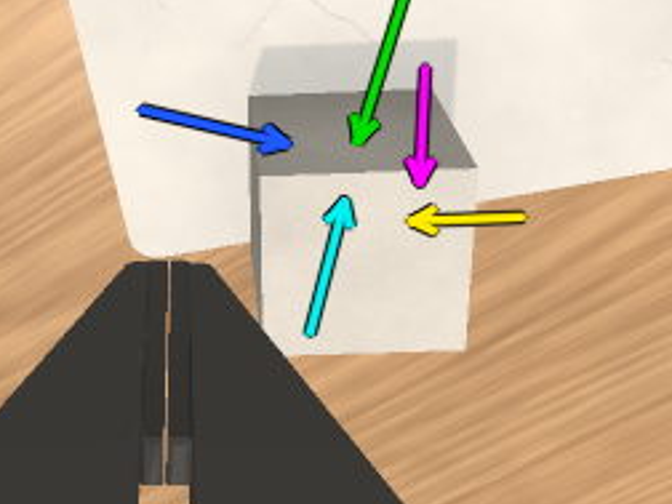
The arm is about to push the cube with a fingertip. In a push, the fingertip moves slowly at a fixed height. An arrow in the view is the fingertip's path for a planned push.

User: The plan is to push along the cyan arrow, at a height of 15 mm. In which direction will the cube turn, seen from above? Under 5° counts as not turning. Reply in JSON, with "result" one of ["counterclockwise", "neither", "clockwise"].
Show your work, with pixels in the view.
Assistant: The push goes from [310, 333] to [344, 201].
In the view, it goes mostly up.
The center of mass is at [351, 216]. Projected to the push's height, it's at [344, 193].
The push's line passes through the center of mass.
Pushing up, through the center of mass, slides it with almost no turn.
Answer: {"result": "neither"}
